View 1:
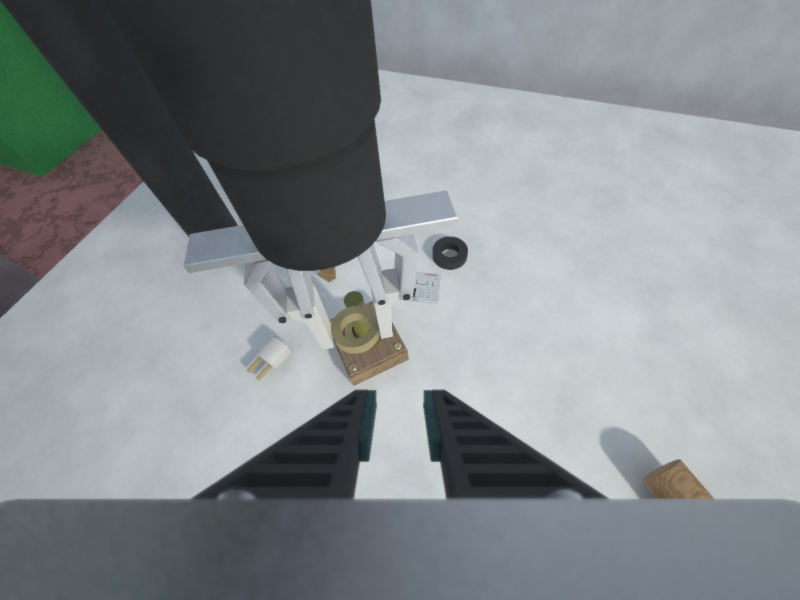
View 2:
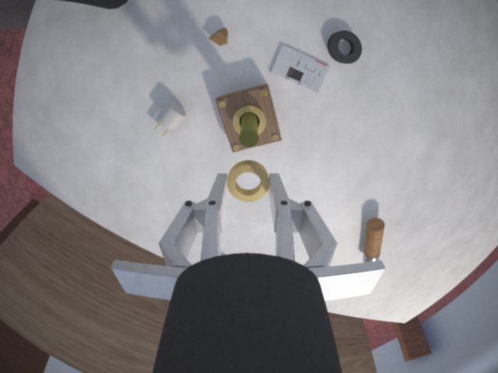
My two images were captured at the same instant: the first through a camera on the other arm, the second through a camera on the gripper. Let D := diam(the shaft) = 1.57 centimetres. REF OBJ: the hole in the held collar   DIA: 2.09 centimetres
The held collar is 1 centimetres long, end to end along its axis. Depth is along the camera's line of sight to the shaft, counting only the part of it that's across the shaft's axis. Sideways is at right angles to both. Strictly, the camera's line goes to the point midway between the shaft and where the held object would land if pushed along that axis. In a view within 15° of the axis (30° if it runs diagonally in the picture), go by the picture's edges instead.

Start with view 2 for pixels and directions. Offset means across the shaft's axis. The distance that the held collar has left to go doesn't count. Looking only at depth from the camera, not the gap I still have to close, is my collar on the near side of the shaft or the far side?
It's on the far side.
